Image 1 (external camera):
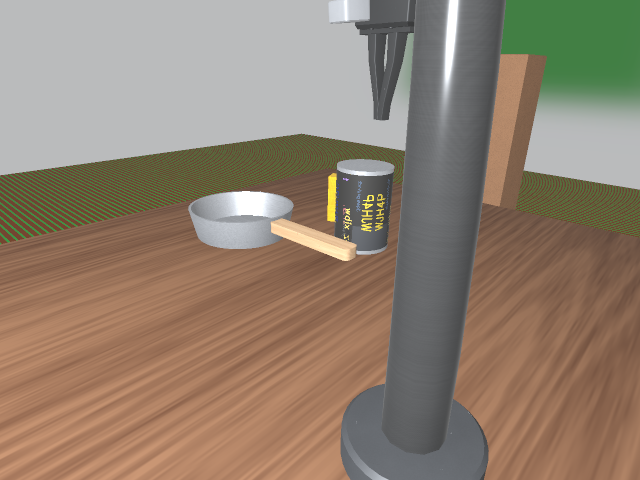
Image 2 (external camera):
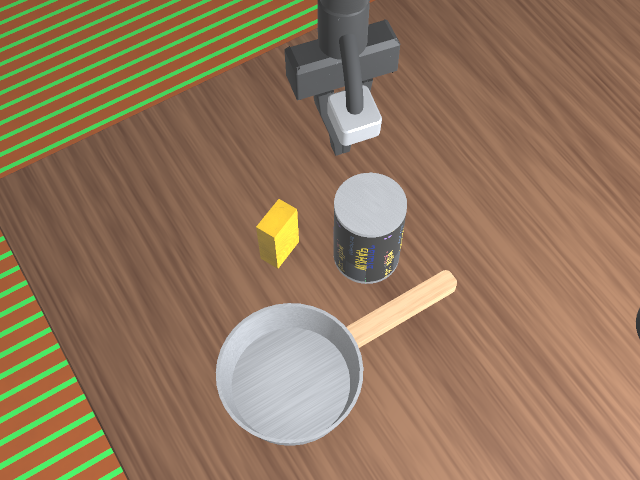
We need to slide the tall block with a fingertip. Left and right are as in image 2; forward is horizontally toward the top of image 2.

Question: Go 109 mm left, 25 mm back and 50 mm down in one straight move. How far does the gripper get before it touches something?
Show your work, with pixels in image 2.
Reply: Path of the gripper's tip: (340, 148) to (232, 197)
Height above the table: 163 mm to 113 mm
Nothing is in the way.
Answer: All the way
